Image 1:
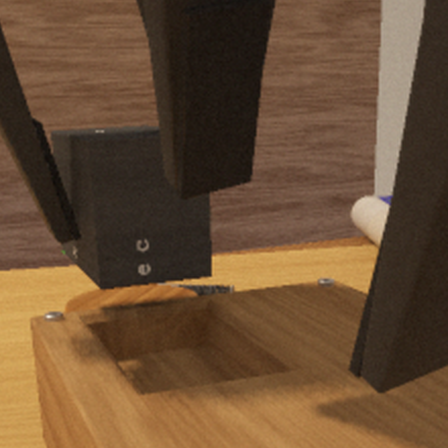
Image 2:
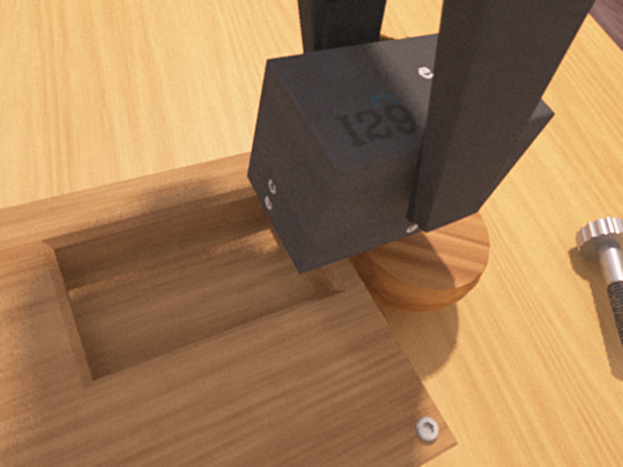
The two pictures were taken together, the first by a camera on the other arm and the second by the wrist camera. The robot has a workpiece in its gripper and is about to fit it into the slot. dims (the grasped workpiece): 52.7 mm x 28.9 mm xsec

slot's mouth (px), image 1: (180, 338)
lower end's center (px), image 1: (130, 263)
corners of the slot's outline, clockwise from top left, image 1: (86, 316), (205, 301), (299, 366), (145, 390)
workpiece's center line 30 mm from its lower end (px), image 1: (123, 151)
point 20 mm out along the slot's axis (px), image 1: (176, 253)
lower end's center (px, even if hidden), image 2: (366, 195)
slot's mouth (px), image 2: (199, 266)
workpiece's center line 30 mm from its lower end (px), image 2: (408, 106)
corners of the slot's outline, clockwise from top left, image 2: (51, 244), (279, 184), (337, 286), (91, 378)
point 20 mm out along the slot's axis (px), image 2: (203, 216)
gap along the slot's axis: 9.3 mm
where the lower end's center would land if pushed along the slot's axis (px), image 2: (355, 217)
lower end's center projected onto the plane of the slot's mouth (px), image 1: (132, 296)
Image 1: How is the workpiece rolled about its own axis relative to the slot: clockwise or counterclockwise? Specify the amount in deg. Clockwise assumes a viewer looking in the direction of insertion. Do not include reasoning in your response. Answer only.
0 deg
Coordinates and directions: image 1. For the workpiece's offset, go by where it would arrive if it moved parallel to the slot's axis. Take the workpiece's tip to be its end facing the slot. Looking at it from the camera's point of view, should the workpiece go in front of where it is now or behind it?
front
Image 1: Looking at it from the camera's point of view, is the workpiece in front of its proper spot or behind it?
behind
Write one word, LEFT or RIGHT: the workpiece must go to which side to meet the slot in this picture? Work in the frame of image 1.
RIGHT
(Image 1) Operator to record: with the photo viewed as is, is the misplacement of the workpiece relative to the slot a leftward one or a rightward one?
Leftward
